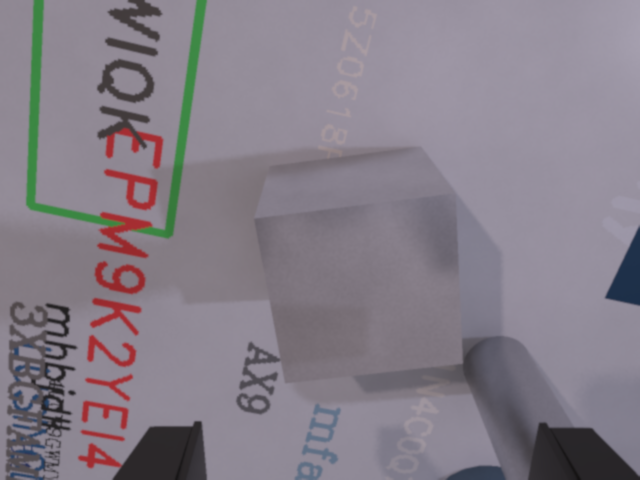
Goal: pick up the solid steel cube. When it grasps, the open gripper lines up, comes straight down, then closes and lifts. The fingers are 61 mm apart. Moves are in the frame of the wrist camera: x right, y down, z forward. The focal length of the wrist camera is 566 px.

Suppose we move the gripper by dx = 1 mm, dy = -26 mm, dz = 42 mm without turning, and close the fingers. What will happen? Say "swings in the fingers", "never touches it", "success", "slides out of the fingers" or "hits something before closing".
success
